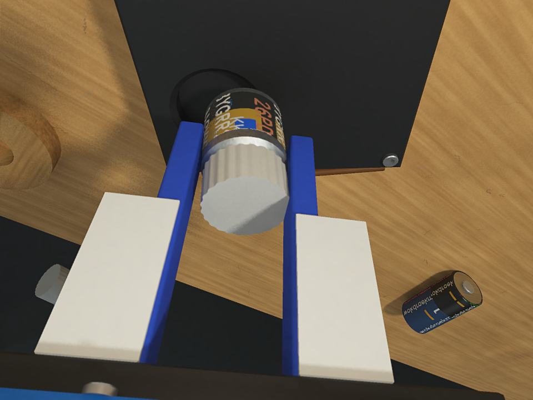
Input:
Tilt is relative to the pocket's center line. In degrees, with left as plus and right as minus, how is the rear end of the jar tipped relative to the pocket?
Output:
-4°
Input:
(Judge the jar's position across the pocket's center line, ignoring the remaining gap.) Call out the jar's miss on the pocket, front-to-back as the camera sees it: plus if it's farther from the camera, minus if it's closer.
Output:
-4 mm
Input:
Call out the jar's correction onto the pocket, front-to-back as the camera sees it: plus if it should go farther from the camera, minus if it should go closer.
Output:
+4 mm
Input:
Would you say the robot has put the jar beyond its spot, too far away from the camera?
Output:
No
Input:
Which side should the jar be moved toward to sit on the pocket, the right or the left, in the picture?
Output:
left
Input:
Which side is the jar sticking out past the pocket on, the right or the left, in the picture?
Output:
right
